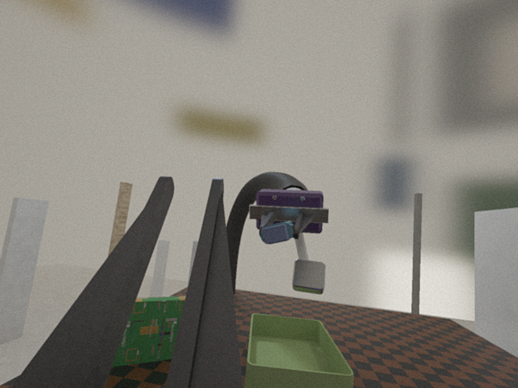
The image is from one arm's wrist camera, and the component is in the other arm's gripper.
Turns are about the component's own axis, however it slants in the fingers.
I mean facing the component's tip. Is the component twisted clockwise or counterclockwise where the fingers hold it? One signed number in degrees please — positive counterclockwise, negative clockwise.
15
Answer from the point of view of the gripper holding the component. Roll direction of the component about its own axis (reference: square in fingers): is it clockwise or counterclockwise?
clockwise
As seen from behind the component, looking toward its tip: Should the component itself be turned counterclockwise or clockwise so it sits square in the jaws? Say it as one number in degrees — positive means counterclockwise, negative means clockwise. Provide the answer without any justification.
15
